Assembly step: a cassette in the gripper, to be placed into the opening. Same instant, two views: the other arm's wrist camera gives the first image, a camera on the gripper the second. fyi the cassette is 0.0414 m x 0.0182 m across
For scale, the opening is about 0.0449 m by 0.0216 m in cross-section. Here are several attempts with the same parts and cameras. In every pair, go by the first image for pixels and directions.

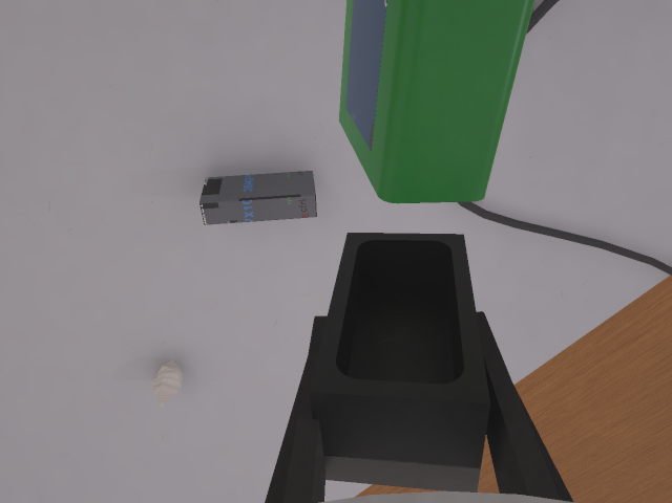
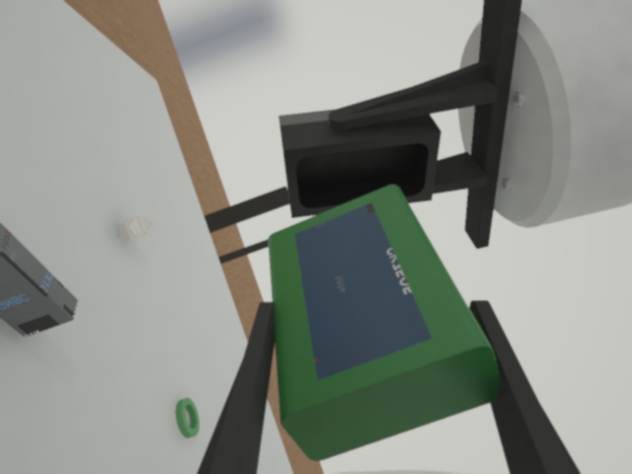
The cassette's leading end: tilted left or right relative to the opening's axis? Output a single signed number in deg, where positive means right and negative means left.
-7

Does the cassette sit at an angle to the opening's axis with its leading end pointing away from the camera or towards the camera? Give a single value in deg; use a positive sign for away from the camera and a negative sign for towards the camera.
+1

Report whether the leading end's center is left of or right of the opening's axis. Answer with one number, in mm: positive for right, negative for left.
0

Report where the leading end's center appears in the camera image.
(400, 152)

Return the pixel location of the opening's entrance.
(401, 297)

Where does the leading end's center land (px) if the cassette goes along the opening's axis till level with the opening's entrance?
(400, 264)

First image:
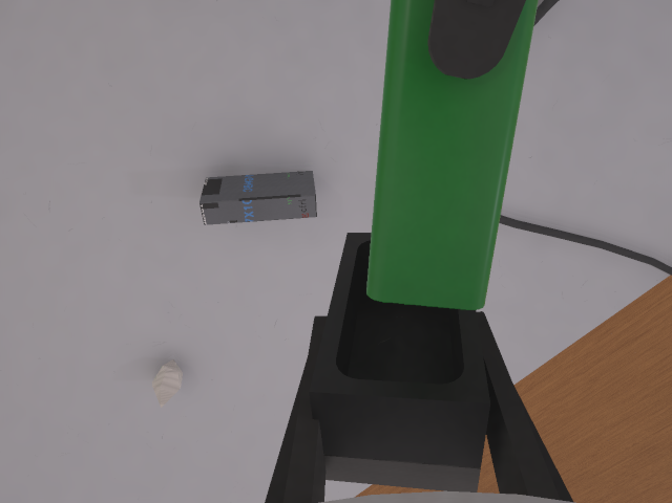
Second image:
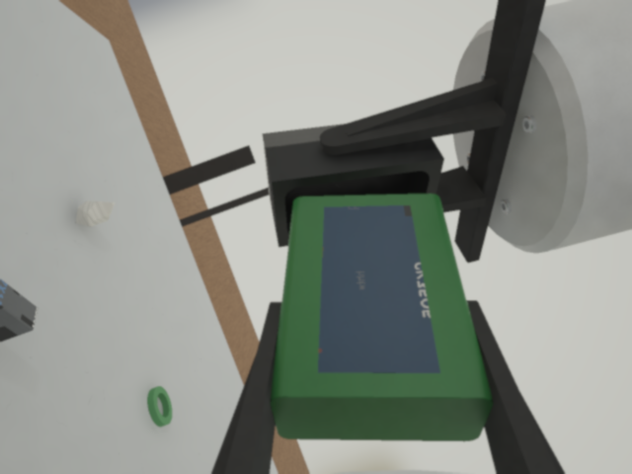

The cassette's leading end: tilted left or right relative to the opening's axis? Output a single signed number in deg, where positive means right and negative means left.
-5

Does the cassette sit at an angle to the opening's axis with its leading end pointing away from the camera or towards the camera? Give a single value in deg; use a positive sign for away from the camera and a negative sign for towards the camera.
-13

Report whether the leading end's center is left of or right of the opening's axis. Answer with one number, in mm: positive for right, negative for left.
+3

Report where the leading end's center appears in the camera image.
(418, 258)

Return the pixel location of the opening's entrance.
(401, 297)

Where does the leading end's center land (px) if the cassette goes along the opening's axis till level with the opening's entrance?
(416, 297)

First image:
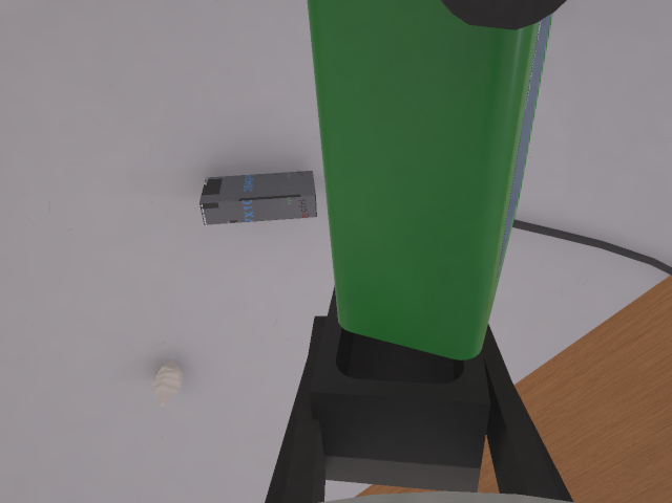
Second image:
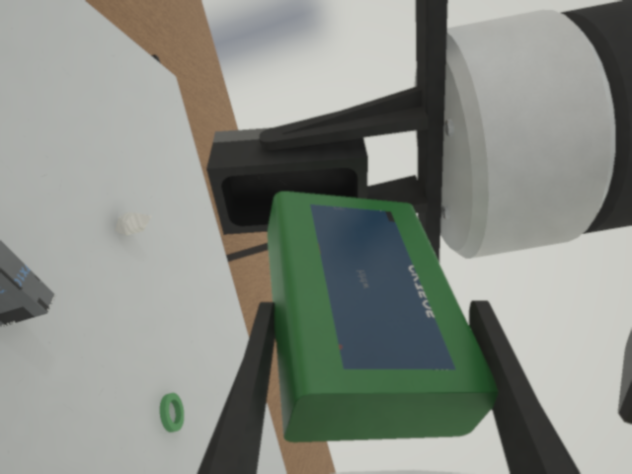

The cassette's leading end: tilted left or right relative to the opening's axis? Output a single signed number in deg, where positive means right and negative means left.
0

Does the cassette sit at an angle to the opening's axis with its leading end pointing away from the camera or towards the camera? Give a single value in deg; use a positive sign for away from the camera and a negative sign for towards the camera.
+5

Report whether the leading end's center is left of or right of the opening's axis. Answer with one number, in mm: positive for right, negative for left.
+6

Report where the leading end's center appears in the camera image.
(441, 247)

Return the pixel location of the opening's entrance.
(401, 297)

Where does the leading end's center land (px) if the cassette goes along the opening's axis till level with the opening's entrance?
(435, 351)

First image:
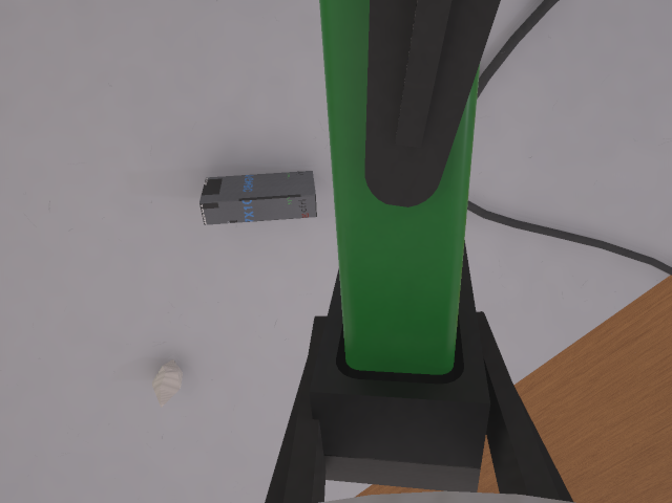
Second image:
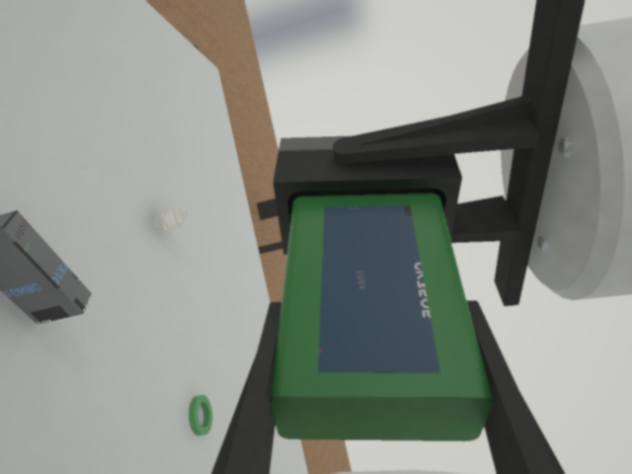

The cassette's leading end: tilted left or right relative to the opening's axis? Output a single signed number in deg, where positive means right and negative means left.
0

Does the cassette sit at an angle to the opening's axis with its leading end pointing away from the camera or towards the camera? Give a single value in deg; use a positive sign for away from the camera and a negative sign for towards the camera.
0

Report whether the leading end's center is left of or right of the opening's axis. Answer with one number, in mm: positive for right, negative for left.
0

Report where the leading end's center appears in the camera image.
(401, 296)

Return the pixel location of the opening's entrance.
(401, 297)

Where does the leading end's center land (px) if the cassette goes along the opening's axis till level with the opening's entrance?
(401, 297)
